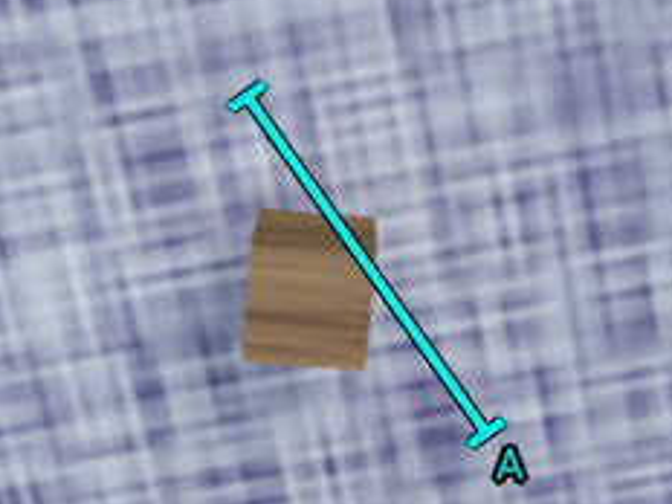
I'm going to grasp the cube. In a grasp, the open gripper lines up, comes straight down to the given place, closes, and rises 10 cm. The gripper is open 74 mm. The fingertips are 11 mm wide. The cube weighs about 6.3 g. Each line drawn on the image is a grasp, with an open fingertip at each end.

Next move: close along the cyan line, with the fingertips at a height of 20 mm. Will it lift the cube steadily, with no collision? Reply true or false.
false
